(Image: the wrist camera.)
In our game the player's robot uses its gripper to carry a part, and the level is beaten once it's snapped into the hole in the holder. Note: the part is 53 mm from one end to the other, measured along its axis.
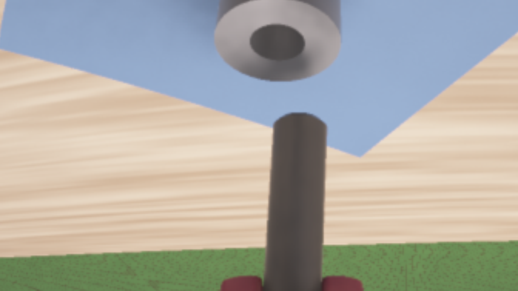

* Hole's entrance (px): (277, 42)
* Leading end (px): (300, 121)
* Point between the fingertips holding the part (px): (291, 285)
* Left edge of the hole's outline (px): (249, 41)
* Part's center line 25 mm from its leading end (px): (293, 263)
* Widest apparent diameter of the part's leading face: 42 px
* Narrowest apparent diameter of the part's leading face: 17 px
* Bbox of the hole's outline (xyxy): [249, 24, 305, 60]
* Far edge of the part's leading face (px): (299, 129)
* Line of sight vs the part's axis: 65°
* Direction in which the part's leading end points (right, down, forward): [0.05, -0.98, 0.19]
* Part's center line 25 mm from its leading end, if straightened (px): (294, 254)
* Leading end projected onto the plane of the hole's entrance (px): (302, 67)

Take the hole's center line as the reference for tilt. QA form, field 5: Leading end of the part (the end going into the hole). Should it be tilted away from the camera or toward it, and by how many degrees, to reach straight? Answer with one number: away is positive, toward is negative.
10°

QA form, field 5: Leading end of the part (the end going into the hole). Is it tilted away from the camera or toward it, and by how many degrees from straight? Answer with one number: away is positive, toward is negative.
-10°

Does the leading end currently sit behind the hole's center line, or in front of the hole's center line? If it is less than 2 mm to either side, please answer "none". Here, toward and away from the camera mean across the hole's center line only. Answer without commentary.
Behind

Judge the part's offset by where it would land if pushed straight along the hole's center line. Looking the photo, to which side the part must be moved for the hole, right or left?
Left

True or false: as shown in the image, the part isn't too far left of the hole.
True
